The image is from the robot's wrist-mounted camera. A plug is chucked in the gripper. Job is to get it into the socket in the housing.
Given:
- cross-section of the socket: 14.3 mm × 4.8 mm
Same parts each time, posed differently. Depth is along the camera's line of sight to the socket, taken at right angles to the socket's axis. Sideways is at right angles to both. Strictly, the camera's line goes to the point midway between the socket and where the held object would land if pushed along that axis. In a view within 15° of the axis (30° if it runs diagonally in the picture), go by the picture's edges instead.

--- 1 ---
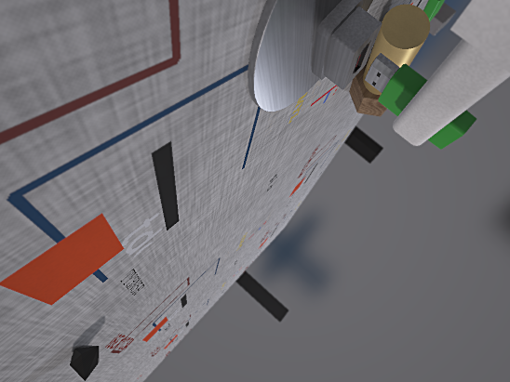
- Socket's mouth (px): (360, 59)

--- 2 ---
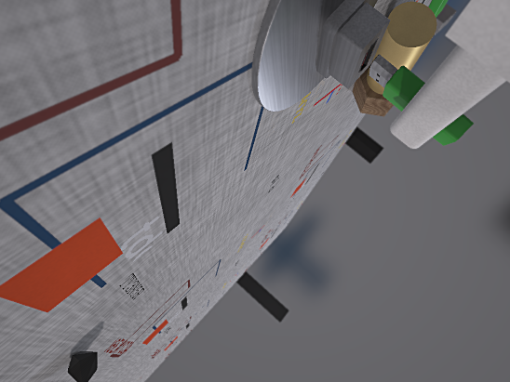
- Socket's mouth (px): (367, 58)
